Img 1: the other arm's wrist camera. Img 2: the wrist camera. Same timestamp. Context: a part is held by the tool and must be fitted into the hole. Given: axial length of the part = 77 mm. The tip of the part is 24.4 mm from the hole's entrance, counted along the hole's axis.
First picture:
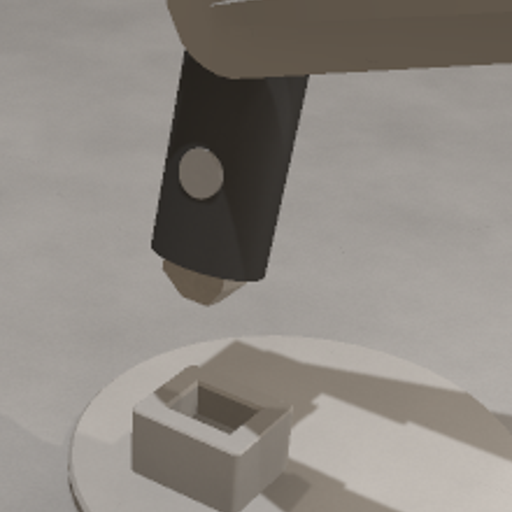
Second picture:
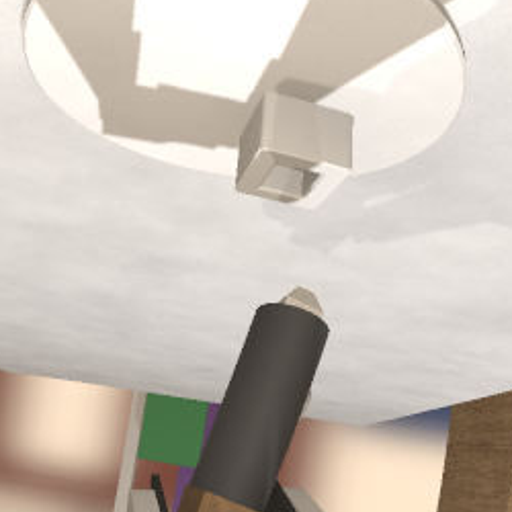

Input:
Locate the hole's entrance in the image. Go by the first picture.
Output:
(213, 406)
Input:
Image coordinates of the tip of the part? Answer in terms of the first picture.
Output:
(200, 299)
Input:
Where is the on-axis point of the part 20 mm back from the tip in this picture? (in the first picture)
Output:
(222, 184)
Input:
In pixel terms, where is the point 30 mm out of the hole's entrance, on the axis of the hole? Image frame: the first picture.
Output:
(223, 260)
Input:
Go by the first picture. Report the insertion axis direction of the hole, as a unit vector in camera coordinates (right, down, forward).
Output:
[-0.08, 0.77, 0.63]
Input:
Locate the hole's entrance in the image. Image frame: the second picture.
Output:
(290, 182)
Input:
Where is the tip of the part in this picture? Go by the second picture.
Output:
(302, 292)
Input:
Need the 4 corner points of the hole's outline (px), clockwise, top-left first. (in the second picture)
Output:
(277, 164), (322, 175), (301, 198), (260, 188)
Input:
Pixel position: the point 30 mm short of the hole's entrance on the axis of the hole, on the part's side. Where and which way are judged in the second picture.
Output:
(277, 311)
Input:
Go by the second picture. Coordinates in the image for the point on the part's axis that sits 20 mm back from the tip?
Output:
(271, 378)
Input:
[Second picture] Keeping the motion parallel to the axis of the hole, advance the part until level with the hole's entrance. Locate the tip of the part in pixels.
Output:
(310, 189)
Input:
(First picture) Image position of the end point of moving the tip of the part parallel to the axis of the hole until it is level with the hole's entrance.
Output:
(193, 417)
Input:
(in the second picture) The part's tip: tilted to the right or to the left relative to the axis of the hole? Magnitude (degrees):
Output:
12.0° right
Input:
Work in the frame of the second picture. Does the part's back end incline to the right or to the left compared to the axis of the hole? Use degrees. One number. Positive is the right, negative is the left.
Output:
-12.0
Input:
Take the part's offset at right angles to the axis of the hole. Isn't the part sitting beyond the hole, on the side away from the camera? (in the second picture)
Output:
Yes
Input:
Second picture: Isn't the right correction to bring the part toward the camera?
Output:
Yes
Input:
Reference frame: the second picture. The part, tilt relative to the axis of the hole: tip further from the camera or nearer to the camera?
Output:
Further
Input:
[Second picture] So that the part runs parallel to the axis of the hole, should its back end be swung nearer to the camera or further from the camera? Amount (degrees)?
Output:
4.8° further
